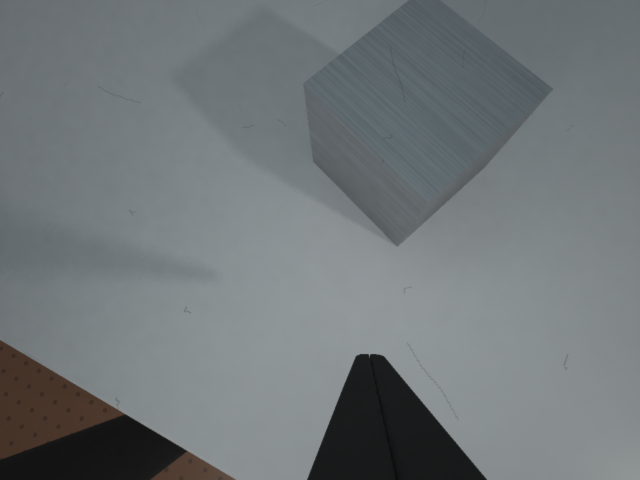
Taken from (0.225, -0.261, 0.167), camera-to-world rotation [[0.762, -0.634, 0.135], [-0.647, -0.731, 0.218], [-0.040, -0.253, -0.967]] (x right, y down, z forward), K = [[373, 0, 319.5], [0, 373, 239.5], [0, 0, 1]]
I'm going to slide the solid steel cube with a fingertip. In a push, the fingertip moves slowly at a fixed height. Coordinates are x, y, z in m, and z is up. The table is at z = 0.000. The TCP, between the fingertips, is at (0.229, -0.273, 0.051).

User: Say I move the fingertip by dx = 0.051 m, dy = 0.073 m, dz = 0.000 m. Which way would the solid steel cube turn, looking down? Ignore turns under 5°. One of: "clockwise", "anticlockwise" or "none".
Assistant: clockwise
